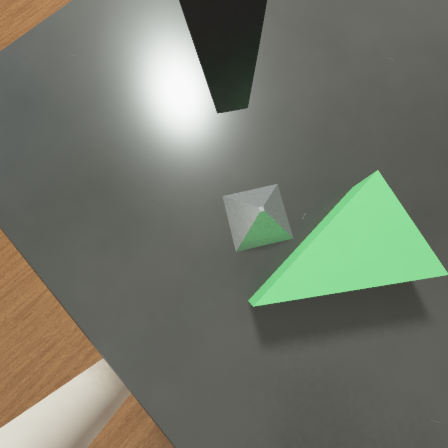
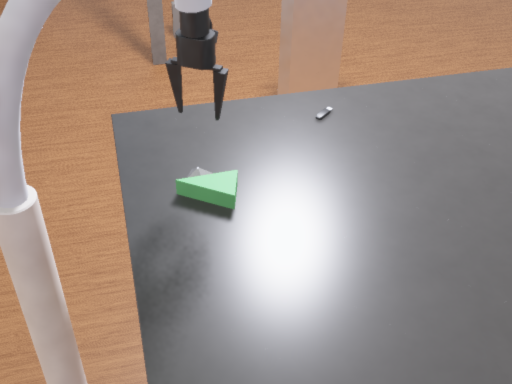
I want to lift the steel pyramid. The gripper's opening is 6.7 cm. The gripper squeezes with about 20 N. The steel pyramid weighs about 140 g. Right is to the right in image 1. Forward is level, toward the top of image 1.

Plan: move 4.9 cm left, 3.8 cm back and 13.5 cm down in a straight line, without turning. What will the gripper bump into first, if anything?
Nothing
